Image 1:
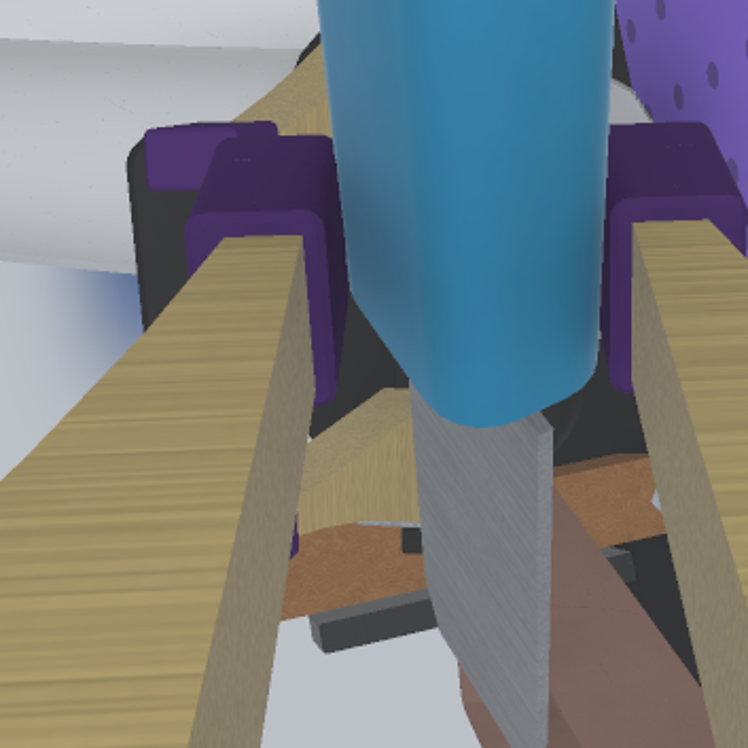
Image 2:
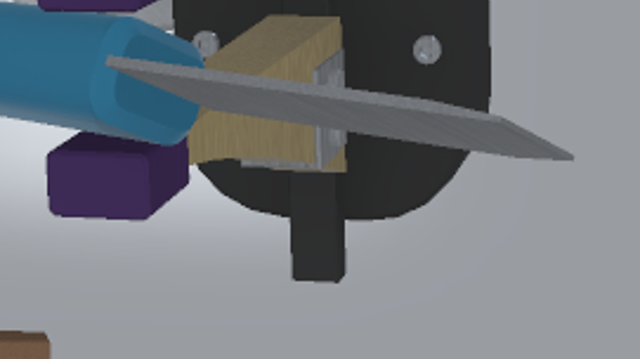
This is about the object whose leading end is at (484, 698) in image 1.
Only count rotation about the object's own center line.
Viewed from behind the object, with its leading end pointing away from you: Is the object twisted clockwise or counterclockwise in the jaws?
Counterclockwise
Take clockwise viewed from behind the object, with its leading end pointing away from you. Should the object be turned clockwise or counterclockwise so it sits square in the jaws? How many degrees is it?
Clockwise, 28°
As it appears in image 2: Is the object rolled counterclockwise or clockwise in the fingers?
Clockwise
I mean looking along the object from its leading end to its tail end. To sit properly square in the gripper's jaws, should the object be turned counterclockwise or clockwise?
Counterclockwise
